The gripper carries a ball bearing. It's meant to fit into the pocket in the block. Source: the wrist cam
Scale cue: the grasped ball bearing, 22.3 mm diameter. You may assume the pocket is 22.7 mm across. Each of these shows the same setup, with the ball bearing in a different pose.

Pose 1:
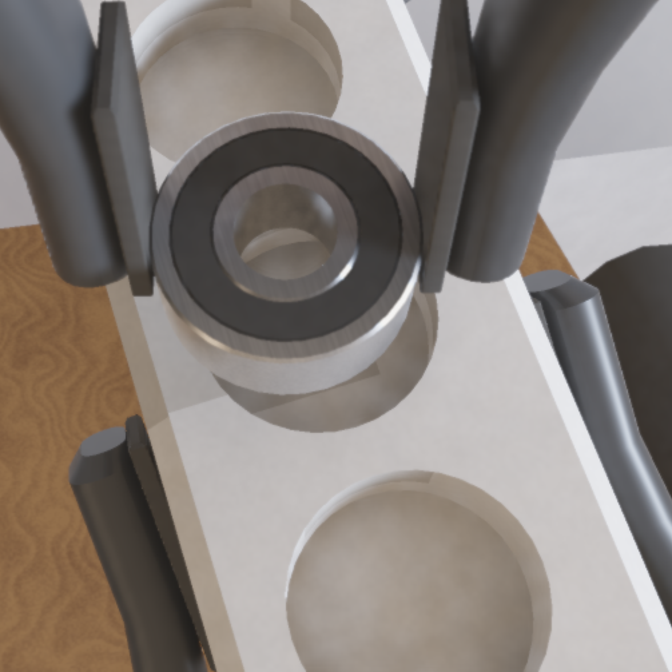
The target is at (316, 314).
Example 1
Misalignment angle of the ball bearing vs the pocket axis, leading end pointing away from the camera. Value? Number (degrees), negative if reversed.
0
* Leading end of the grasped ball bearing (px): (285, 271)

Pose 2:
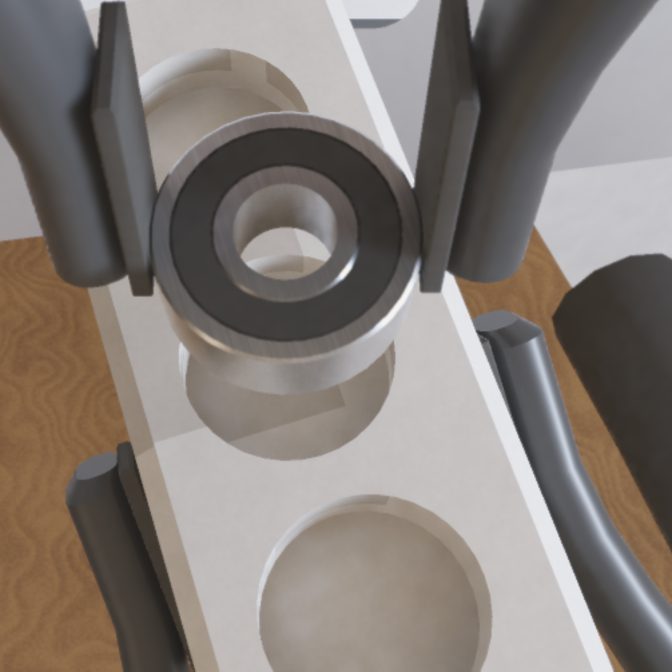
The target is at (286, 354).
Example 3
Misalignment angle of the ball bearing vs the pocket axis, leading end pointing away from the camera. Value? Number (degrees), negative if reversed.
0
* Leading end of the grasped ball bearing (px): (285, 271)

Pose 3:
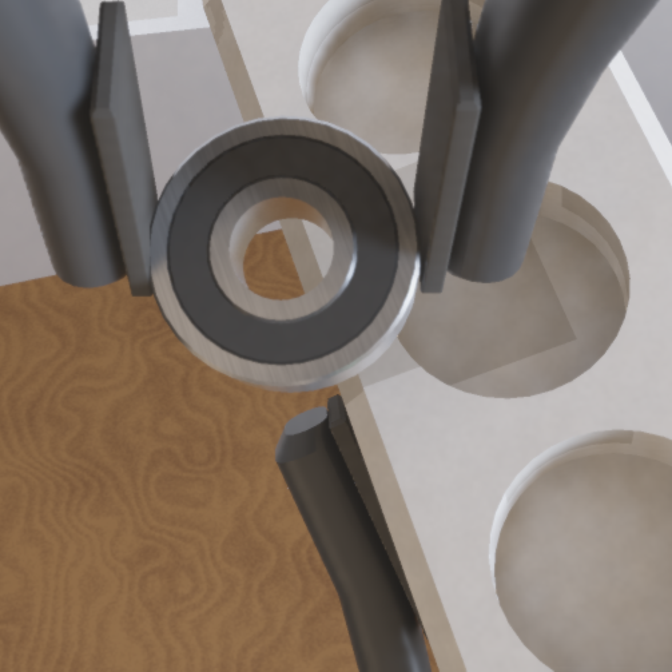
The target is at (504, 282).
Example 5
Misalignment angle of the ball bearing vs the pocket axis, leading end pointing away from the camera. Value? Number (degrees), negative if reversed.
14
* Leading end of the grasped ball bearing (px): (290, 265)

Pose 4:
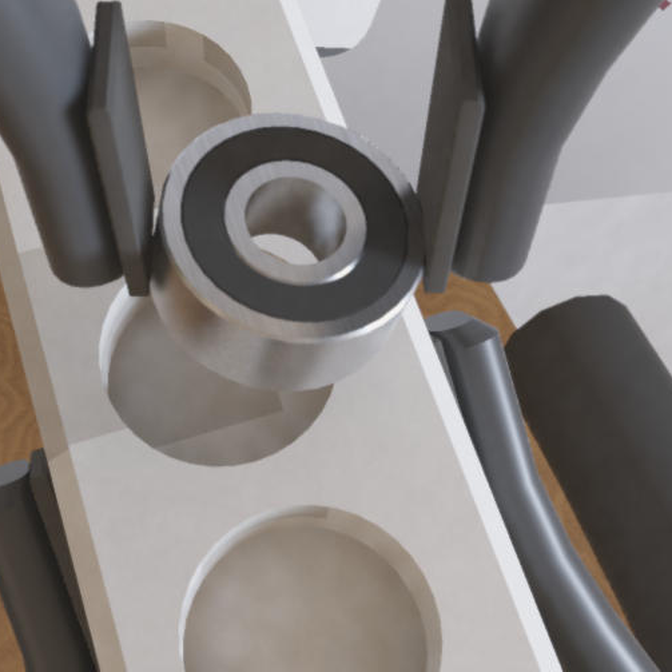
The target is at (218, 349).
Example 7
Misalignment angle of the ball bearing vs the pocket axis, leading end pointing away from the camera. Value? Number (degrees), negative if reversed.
-7
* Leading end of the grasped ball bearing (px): (275, 275)

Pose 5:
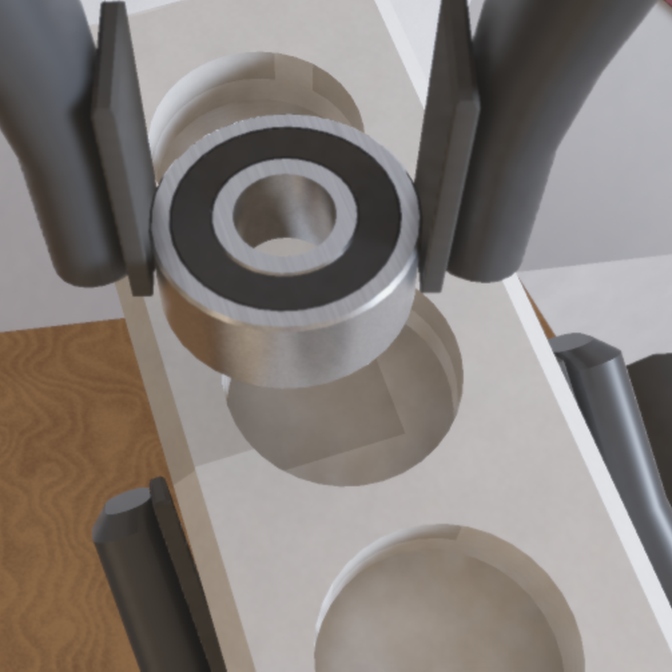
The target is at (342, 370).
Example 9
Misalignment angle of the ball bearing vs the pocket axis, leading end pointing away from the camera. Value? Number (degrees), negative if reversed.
-8
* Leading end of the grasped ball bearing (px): (286, 276)

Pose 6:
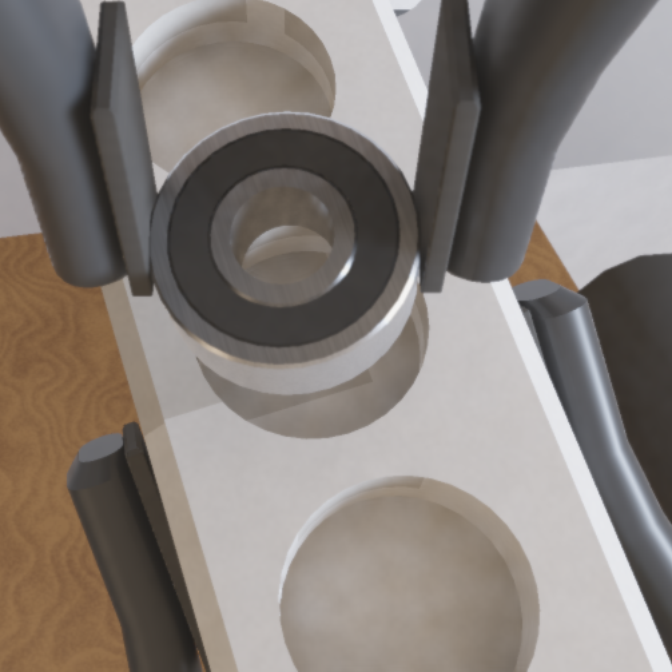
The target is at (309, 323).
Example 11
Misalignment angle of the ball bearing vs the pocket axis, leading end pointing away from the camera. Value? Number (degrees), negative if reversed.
3
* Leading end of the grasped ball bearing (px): (289, 270)
